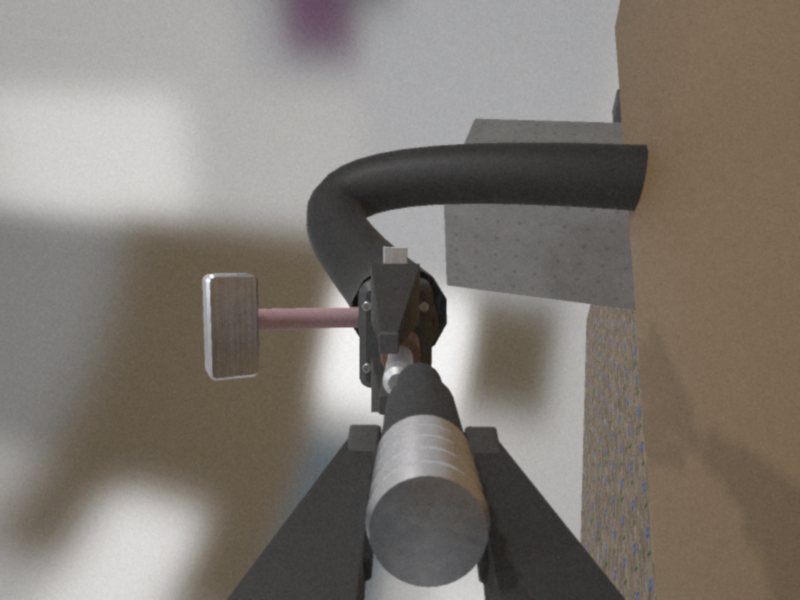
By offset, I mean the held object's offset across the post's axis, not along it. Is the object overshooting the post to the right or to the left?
right
